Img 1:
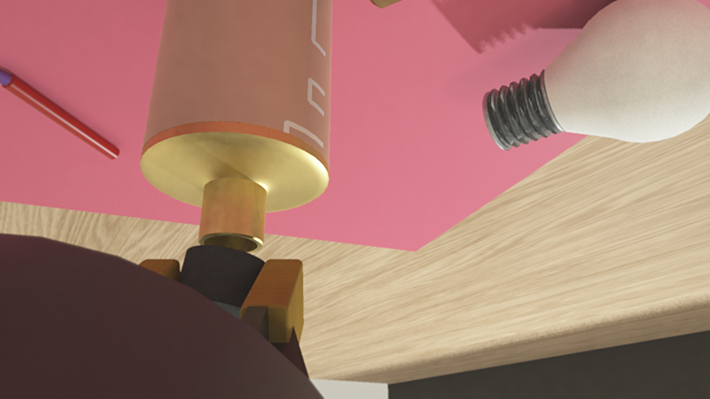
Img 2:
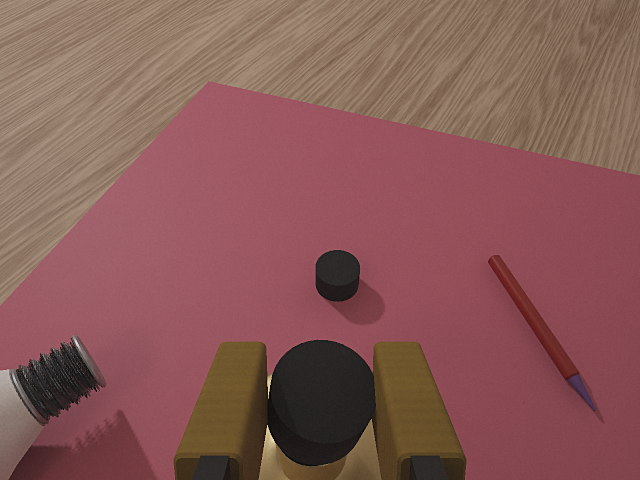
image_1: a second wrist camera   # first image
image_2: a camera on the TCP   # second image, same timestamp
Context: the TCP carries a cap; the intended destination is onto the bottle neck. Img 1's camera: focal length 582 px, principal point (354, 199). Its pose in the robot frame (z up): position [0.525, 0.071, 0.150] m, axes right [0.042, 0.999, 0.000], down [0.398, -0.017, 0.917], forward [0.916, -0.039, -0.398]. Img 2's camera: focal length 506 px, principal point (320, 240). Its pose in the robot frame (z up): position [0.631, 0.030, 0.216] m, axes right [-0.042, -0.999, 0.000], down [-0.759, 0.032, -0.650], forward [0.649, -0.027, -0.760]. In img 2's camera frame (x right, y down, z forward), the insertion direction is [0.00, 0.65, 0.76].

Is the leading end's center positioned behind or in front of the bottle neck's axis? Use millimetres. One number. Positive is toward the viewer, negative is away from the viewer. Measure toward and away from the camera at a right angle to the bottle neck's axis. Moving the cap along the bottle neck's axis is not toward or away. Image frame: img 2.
-1.8

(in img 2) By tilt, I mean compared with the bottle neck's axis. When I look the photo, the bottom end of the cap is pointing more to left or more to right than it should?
left

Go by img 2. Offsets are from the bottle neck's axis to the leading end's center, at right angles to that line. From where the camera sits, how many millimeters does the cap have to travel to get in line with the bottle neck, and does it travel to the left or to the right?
1.0 mm, to the left

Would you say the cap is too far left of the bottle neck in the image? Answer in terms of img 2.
No

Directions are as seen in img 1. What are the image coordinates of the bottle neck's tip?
(230, 244)

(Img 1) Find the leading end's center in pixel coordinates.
(227, 259)

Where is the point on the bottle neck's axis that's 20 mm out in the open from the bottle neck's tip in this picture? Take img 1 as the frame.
(224, 317)

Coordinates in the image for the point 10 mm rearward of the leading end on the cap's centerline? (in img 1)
(219, 294)

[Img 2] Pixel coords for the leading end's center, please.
(315, 414)

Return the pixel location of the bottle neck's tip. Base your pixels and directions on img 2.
(311, 427)

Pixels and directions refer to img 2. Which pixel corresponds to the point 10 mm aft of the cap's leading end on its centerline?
(321, 396)

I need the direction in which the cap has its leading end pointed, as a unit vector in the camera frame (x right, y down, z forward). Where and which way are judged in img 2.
[-0.14, 0.64, 0.76]

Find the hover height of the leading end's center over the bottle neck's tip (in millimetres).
3.6

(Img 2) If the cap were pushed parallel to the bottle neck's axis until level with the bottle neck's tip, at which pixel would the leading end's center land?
(315, 419)

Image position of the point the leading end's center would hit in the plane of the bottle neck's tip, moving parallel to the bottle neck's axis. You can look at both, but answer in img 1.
(228, 246)

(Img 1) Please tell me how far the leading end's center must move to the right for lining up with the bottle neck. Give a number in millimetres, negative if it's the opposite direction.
+0.5

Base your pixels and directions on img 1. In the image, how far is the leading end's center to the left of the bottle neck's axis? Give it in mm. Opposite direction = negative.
+0.5
